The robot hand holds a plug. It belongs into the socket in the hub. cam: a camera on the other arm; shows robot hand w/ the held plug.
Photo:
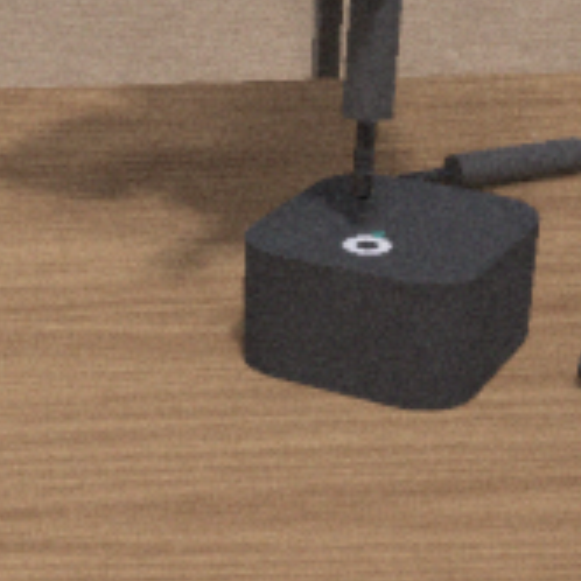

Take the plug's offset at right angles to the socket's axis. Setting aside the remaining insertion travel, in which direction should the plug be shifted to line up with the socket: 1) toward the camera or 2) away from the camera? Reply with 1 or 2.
1
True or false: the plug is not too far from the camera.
False
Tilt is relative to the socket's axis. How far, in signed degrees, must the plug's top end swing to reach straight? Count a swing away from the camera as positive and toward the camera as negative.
-7°
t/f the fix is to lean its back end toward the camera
true
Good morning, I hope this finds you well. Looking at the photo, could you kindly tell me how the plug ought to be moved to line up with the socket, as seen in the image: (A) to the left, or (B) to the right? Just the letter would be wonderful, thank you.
B
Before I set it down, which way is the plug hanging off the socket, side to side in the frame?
Left
